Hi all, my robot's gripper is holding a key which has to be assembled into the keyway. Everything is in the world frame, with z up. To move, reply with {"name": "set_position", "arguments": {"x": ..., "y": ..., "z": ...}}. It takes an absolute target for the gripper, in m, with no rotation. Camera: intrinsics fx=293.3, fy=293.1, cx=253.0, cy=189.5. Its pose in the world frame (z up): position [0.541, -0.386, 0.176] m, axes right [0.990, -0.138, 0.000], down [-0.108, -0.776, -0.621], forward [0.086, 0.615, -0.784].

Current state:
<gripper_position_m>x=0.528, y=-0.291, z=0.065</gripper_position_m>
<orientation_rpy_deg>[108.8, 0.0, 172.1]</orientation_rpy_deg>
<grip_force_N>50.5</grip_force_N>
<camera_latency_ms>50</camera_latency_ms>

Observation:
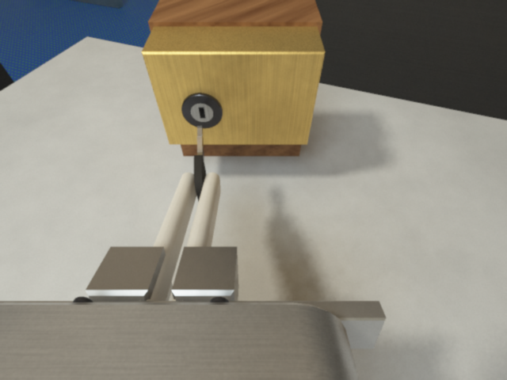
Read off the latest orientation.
[108.8, 0.0, 172.1]
